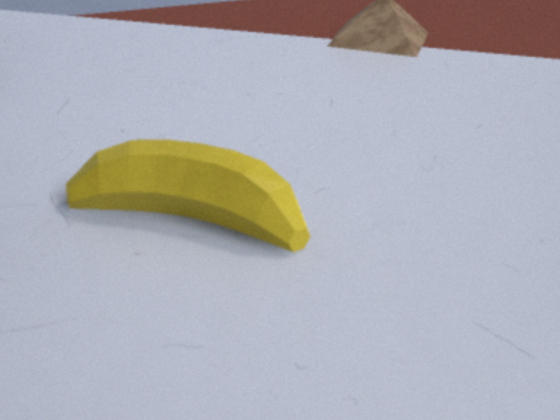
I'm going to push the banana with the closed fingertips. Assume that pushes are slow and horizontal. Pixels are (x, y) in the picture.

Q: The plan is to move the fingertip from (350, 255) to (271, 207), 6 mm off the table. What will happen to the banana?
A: It slides, and turns counterclockwise by about 15° (seen from above).
